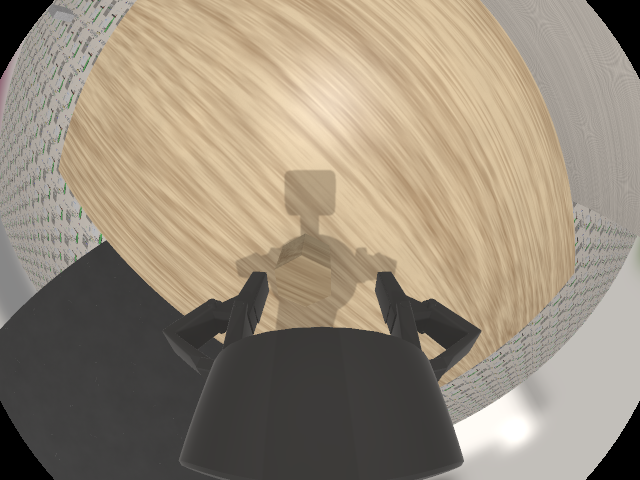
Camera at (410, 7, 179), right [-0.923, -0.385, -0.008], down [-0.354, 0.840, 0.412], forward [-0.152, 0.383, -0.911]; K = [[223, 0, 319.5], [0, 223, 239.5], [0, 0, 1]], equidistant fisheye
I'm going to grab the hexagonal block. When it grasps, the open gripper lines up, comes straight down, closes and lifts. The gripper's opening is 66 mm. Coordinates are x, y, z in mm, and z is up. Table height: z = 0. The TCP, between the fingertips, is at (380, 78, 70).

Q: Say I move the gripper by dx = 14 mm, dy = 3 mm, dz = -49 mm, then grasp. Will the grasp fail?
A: Yes.

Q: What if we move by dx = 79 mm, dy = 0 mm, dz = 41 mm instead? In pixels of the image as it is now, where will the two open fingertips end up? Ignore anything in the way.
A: (119, 267) and (222, 276)

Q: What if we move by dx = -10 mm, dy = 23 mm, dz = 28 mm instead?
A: (265, 343) and (379, 343)

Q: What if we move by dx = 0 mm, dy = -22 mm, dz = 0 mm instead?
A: (278, 252) and (394, 252)

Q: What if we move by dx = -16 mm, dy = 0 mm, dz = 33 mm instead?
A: (286, 329) and (413, 324)
